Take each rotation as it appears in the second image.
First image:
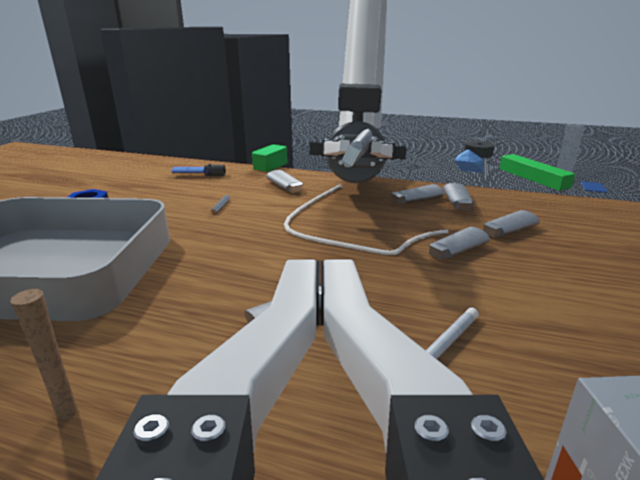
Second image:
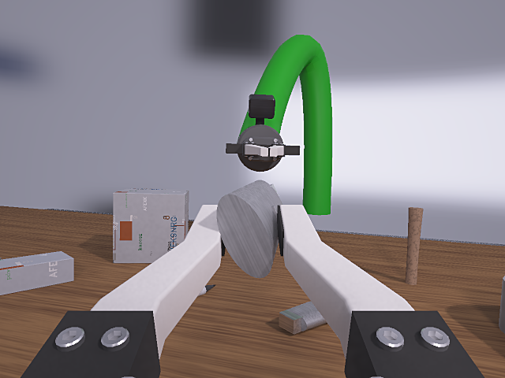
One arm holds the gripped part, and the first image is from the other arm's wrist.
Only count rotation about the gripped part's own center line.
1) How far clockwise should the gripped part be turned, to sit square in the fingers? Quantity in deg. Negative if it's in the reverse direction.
26
